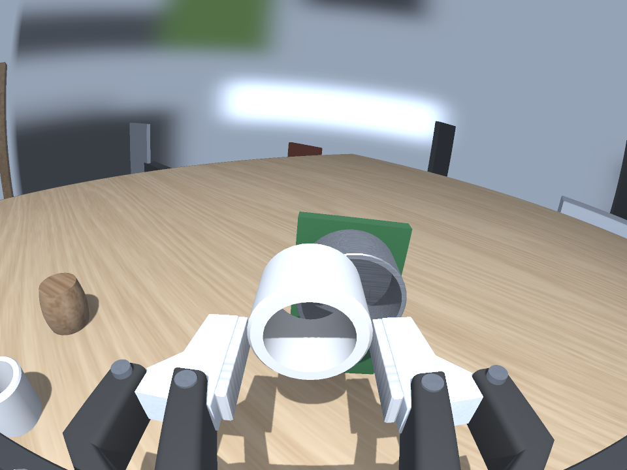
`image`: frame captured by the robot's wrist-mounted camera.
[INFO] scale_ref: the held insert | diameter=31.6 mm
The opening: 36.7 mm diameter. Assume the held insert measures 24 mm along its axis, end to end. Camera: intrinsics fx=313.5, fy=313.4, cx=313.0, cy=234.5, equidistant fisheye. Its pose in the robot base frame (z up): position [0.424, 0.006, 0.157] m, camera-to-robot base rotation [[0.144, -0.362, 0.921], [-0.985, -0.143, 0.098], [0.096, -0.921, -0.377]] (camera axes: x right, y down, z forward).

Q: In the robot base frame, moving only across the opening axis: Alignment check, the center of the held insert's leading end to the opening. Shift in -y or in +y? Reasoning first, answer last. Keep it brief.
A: Move right ≈ 13.8 mm, along [0.10, -0.98, 0.15]
Move away from the camera ≈ 13.4 mm, along [0.02, -0.15, -0.99]
y: 13.8 × -0.98 + 13.4 × -0.15 = -15.5 mm
Final answer: -y
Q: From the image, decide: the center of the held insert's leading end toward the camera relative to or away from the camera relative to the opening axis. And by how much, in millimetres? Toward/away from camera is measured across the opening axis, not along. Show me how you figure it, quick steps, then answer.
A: Leading end at (310, 289), opening at (352, 304)
Gap along the axis ≈ 10.9 mm
Pushed straight in, it lands at (312, 273)
Its miss has a component of 32.4 px toward the camera
Scale that way ≈ 2.41 px/mm
Offset = 32.4 / 2.41 = 13.4 mm
Final answer: toward, 13.4 mm
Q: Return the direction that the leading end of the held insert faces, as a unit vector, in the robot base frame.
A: [0.99, 0.14, -0.01]
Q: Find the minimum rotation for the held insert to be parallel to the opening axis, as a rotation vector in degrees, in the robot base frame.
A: [0, 0, -2]
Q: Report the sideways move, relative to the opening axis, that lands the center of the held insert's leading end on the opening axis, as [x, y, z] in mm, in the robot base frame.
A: [1.7, -15.5, -11.3]
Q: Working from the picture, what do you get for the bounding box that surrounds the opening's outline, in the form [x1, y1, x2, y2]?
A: [301, 259, 401, 341]
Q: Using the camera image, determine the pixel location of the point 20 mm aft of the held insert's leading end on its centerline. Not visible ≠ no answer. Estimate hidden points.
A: (309, 330)
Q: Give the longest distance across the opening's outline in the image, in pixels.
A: 100 px
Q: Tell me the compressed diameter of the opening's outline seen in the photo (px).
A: 82 px
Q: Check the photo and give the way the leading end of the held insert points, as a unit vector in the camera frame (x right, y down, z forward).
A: [0.00, -0.37, 0.93]
